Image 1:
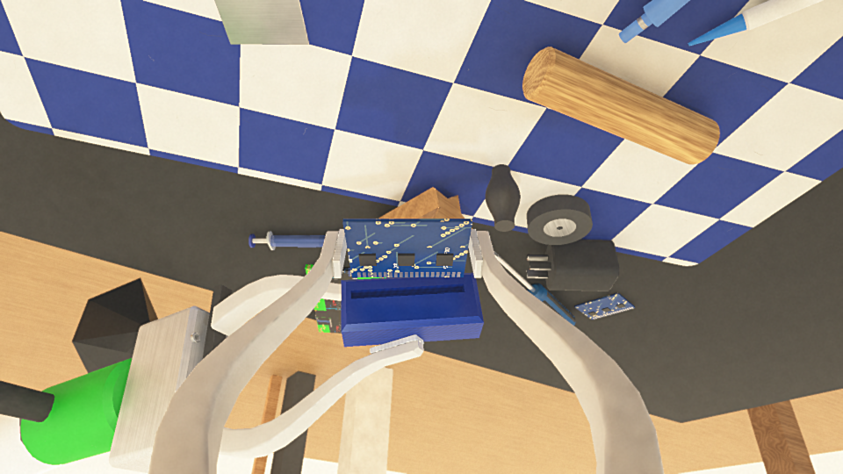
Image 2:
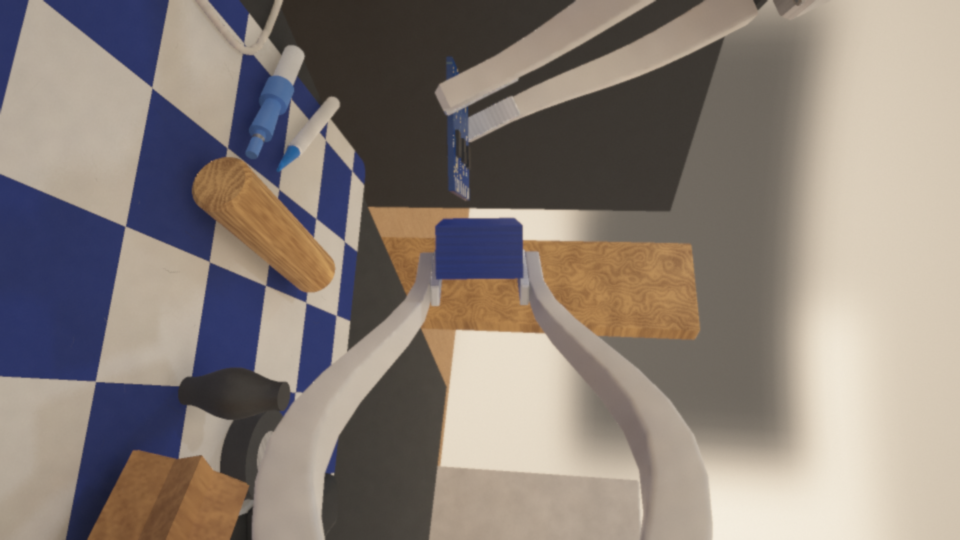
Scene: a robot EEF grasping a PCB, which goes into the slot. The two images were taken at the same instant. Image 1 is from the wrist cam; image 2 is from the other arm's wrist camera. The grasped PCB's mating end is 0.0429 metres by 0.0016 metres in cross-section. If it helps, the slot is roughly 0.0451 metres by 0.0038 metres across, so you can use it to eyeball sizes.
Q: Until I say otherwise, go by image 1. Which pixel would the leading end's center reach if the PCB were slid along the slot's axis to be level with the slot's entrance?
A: (407, 286)

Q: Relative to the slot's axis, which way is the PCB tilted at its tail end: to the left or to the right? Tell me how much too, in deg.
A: Left, 1°

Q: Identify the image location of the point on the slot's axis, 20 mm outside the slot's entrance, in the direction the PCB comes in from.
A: (409, 264)

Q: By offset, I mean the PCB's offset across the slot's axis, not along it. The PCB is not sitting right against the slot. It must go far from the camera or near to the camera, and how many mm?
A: Near to the camera, by 2.3 mm.

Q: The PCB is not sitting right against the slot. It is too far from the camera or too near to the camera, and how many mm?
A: Too far from the camera, by 2.3 mm.

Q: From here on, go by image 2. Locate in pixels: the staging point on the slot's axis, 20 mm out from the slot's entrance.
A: (467, 156)

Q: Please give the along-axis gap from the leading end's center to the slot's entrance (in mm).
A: 8.0 mm

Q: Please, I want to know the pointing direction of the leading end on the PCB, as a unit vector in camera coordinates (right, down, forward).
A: [0.01, 1.00, 0.05]

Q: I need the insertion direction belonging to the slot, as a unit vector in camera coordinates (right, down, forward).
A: [0.01, 1.00, 0.02]

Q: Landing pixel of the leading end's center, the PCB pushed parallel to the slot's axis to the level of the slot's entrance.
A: (460, 222)

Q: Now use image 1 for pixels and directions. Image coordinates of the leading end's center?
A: (407, 275)

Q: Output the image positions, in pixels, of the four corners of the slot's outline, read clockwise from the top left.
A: (350, 290), (463, 283), (464, 292), (350, 299)

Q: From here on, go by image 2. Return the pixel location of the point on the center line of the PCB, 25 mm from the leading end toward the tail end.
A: (458, 113)

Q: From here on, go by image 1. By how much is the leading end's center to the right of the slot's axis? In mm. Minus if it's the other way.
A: -0.3

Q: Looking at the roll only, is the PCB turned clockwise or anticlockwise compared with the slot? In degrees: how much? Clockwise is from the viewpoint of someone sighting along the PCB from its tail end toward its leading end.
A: Clockwise, 4°

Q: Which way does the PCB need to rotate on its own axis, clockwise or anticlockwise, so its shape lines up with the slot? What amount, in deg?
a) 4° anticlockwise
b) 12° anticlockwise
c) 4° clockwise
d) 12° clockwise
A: a

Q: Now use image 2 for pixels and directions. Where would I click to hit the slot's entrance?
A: (468, 222)

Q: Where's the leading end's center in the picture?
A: (460, 196)

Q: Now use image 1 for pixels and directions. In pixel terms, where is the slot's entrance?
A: (407, 291)

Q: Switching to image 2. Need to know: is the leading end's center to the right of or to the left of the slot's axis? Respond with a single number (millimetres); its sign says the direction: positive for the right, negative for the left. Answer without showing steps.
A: -2.3

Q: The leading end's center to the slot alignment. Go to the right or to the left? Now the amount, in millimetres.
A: Right, 2.3 mm
